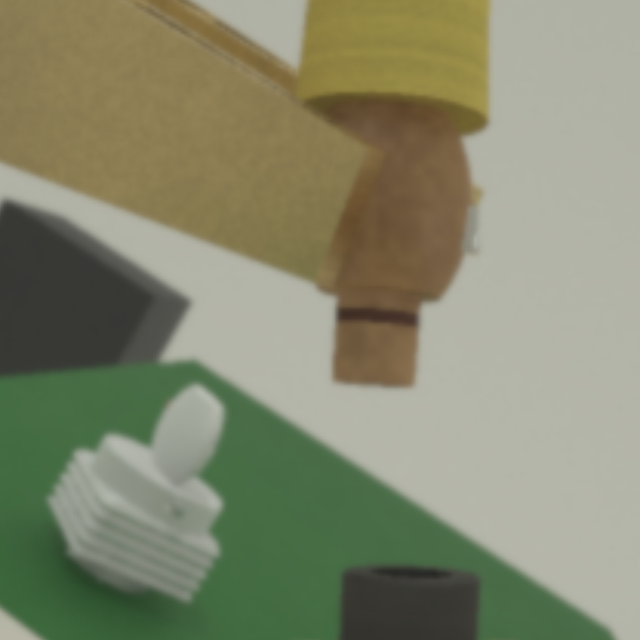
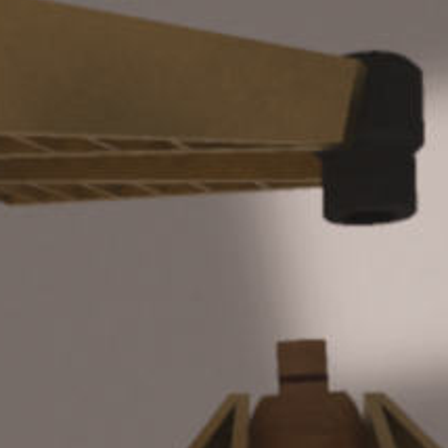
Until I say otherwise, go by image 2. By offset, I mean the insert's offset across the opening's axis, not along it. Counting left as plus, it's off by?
11.9 mm
